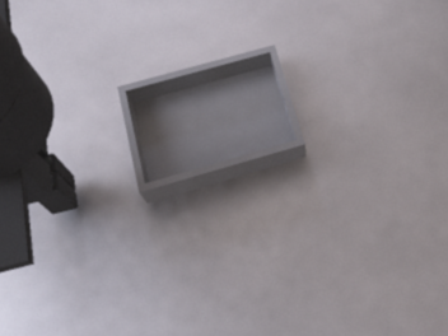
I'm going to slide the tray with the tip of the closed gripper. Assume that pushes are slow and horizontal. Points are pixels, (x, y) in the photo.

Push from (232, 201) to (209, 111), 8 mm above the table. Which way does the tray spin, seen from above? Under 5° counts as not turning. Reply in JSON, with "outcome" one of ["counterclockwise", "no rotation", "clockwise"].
{"outcome": "no rotation"}
